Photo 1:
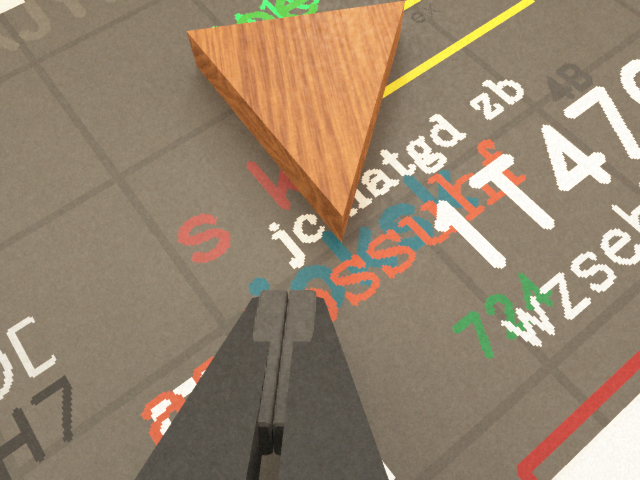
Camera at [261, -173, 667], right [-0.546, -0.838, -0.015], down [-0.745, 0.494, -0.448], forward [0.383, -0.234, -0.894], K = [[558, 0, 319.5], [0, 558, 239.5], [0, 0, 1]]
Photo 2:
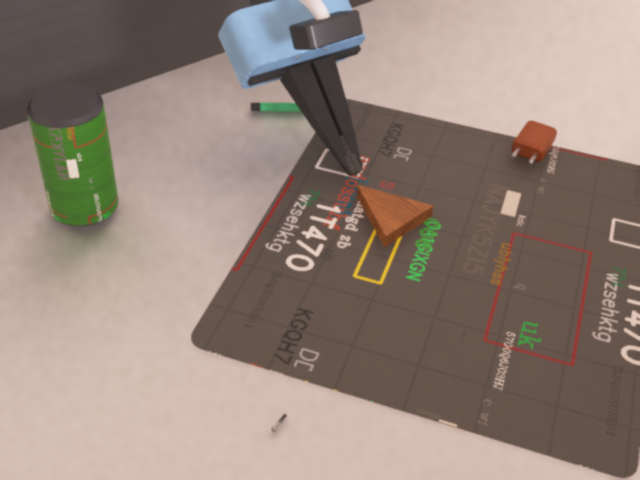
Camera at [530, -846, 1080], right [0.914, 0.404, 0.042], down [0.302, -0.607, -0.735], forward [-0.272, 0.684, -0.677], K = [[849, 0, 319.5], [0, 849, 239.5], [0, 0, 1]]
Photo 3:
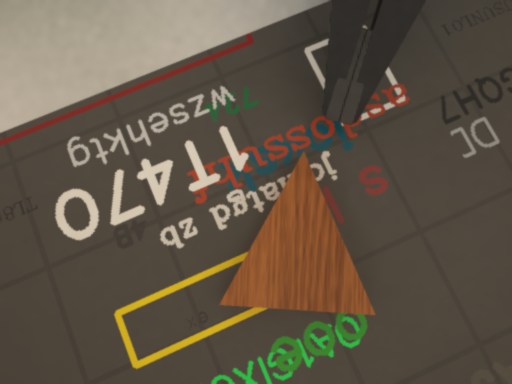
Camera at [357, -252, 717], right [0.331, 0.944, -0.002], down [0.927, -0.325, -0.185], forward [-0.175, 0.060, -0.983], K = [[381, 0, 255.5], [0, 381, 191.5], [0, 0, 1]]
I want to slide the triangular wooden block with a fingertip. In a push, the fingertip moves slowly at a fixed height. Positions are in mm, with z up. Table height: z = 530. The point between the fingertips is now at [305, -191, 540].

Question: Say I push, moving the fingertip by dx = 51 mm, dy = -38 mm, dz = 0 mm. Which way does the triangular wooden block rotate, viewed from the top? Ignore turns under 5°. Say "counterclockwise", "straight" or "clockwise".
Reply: counterclockwise
